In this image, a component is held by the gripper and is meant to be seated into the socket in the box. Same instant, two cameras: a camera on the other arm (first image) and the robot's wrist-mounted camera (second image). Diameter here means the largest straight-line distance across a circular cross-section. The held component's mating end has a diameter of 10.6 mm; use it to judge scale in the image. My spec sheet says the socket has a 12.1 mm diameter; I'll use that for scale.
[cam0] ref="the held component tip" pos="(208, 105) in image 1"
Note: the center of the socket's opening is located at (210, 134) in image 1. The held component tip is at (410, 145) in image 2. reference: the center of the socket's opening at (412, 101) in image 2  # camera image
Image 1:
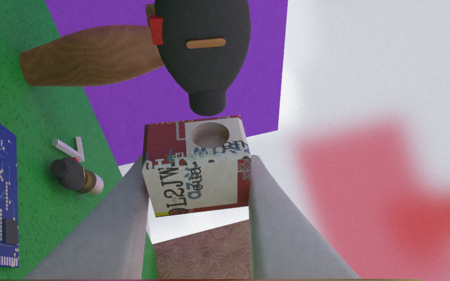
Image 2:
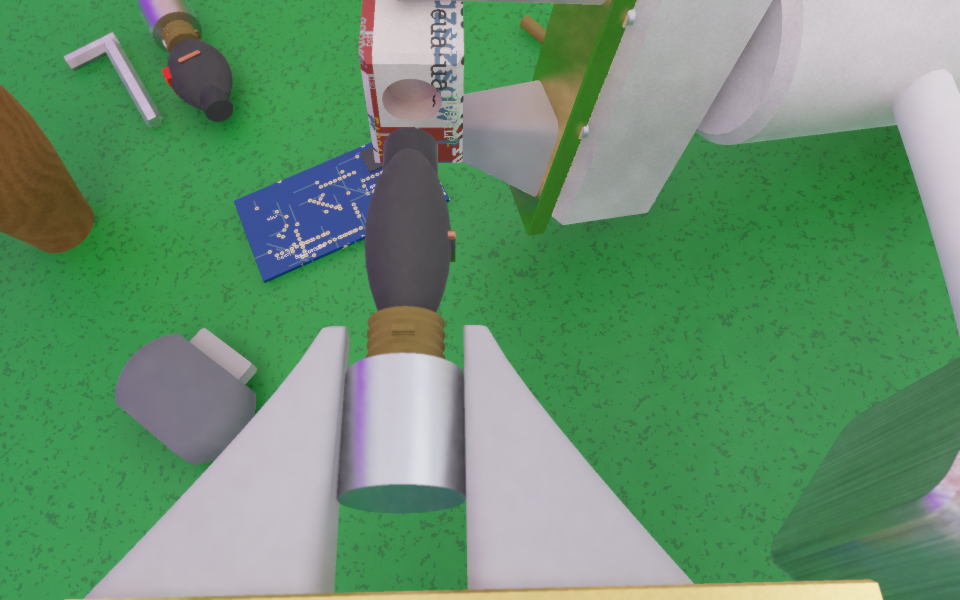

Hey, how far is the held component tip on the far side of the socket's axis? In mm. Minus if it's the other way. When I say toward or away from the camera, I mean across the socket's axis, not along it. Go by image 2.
0.0
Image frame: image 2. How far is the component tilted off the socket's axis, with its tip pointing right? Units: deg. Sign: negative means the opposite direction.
0
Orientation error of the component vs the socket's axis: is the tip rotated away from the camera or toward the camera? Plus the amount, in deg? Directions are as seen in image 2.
0°
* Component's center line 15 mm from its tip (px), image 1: (205, 58)
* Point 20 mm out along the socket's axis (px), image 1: (206, 80)
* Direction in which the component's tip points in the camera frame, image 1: [0.02, 0.72, 0.69]
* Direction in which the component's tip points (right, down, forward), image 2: [-0.03, -0.88, 0.48]
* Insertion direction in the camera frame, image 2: [-0.03, -0.88, 0.48]
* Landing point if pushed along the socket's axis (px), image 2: (412, 101)
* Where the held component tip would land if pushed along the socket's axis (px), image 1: (210, 134)
